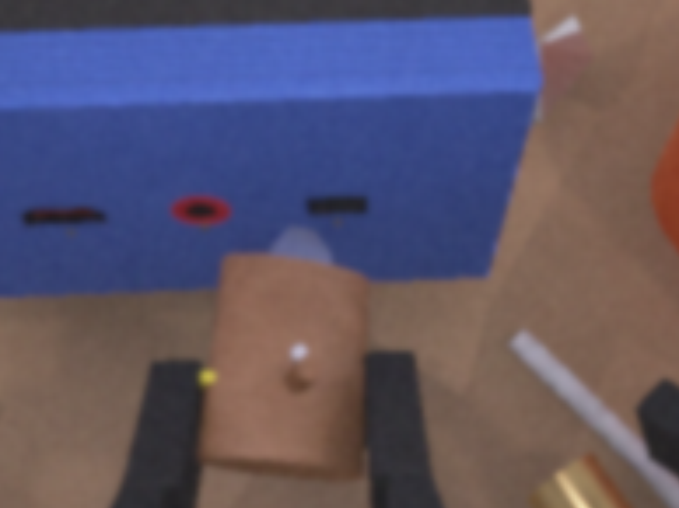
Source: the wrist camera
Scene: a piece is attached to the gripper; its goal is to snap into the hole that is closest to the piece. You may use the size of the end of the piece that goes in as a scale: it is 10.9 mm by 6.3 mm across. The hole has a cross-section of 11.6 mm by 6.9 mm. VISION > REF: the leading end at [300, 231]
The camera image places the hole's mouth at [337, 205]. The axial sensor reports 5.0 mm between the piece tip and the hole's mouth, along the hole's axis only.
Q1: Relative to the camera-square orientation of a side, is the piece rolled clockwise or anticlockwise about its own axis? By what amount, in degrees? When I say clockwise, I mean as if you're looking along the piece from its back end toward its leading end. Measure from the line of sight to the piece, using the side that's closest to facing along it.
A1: Hard to tell from this view: somewhere between 34.0 degrees clockwise and 5.0 degrees clockwise. A closer look or another angle would help.

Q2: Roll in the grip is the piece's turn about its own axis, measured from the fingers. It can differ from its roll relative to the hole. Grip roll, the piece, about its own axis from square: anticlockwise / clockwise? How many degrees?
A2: Unclear from this view: somewhere between 34.0 degrees clockwise and 5.0 degrees clockwise. I'd look again from closer, or from another side.

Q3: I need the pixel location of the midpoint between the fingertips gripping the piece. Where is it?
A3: [285, 388]

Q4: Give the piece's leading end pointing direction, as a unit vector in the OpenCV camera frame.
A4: [0.03, -0.82, 0.57]

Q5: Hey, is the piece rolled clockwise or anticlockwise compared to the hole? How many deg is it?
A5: Can't tell exactly from this view: somewhere between 42.0 degrees clockwise and 14.0 degrees clockwise. I'd look again from closer, or from another side.

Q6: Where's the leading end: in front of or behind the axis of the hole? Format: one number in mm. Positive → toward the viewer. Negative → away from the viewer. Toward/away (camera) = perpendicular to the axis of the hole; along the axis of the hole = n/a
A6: -0.2

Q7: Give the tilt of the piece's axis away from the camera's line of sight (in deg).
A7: 63.7

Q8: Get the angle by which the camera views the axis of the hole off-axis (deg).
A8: 61.2

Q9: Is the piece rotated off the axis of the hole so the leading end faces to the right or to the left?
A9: Right

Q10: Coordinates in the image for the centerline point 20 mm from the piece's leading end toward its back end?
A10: [292, 335]

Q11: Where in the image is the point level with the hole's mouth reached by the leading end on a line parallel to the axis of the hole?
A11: [300, 207]
